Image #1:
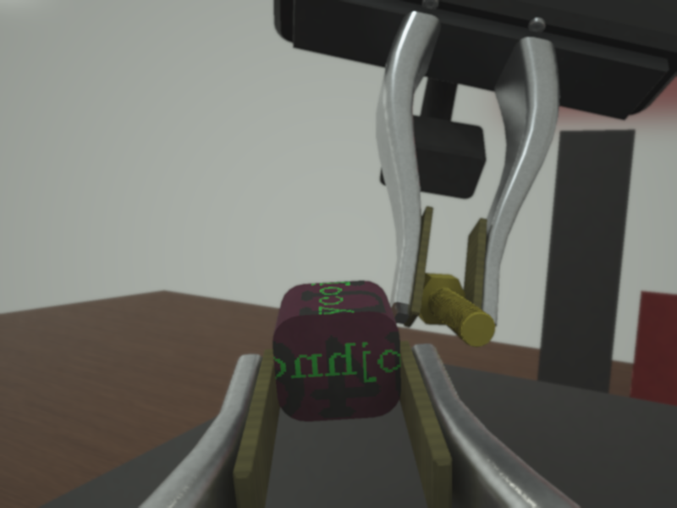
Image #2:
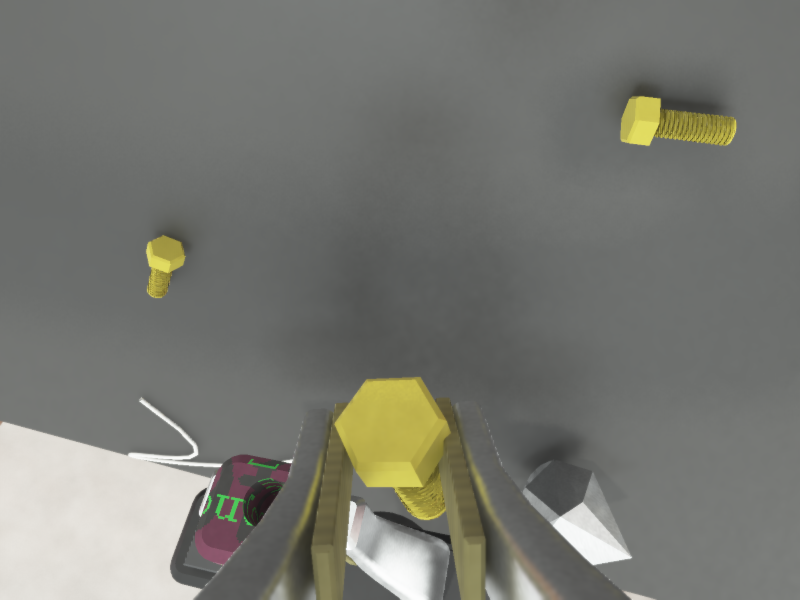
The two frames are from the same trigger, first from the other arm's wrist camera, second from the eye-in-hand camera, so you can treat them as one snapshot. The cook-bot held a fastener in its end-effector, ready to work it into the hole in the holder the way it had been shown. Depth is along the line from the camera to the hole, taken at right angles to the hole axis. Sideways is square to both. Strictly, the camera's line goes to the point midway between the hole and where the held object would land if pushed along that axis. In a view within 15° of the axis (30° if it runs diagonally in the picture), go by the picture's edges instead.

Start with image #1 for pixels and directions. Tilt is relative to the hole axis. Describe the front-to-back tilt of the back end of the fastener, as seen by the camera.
Leaning away from the camera

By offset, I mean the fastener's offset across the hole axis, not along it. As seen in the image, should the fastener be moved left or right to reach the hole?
Left

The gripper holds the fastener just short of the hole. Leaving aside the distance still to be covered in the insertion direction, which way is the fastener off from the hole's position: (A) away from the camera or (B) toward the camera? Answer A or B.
A

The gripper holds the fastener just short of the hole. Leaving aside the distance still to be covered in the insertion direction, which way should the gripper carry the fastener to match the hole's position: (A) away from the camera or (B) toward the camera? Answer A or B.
B

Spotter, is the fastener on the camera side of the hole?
No

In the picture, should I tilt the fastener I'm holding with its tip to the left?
Yes
